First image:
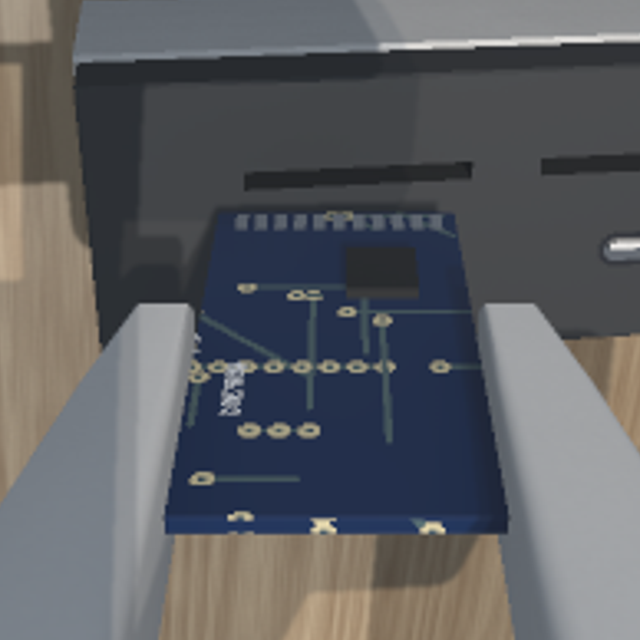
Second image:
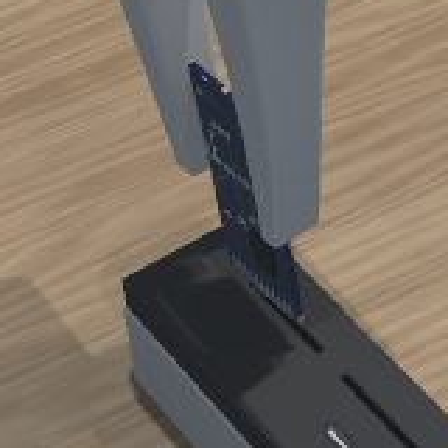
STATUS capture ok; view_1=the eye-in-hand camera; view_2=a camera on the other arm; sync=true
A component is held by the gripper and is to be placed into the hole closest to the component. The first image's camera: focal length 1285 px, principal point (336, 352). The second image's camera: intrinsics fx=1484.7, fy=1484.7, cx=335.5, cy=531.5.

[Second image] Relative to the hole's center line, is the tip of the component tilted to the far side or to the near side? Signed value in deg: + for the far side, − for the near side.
-4.6

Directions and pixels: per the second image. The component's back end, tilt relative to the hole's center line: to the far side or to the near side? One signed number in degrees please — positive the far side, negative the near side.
4.6

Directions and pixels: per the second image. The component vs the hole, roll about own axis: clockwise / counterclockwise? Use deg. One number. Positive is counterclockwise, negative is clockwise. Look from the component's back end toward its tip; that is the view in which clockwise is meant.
0.0

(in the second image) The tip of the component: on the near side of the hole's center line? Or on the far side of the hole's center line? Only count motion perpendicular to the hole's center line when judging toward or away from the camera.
far side

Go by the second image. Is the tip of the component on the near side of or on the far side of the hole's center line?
far side

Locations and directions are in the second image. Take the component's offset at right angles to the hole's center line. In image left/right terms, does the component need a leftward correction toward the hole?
No

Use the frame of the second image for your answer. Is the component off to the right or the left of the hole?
It's off to the left.

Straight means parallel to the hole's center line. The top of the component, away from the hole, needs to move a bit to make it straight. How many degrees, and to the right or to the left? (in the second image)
6.4° to the right
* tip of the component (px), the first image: (336, 219)
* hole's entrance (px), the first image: (359, 176)
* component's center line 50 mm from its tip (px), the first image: (336, 520)
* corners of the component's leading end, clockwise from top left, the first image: (219, 212), (453, 212), (453, 226), (219, 226)
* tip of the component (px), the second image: (266, 291)
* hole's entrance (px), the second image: (285, 315)
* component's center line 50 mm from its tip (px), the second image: (228, 95)
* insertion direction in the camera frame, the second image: [-0.01, 0.53, 0.85]
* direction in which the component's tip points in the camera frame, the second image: [0.10, 0.59, 0.80]
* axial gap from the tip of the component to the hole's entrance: 6.0 mm
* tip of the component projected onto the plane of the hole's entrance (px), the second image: (267, 310)
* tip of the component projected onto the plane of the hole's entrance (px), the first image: (329, 197)
